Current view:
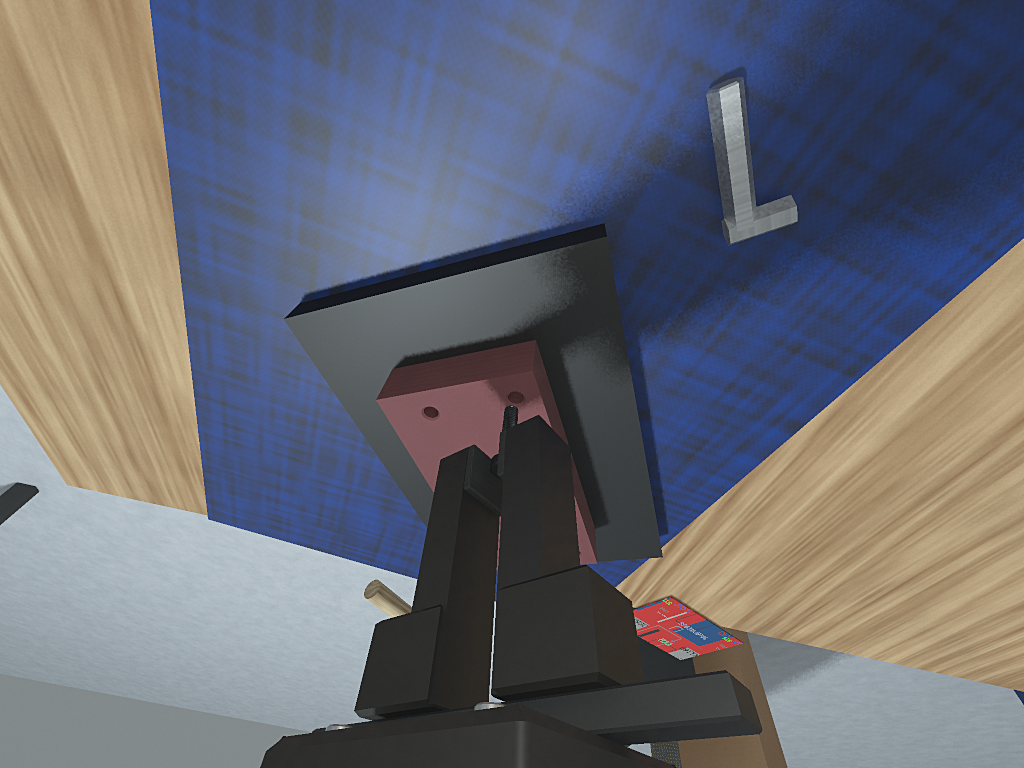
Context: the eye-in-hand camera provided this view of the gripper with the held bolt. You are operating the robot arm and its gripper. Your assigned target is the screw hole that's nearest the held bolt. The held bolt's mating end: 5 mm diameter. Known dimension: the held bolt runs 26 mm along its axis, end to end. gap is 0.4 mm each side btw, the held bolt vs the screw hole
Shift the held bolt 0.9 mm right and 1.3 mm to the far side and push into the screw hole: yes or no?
No. Tilt the held bolt's rear end 2 degrees left and 3 degrees to the near side, pivoting on its tip. Then make that move, and guide it straight in.
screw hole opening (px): (515, 399)
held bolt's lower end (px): (511, 410)
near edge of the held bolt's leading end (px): (512, 405)
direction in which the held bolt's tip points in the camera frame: [0.07, -0.66, 0.75]
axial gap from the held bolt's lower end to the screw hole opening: 7.7 mm
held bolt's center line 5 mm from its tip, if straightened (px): (509, 420)
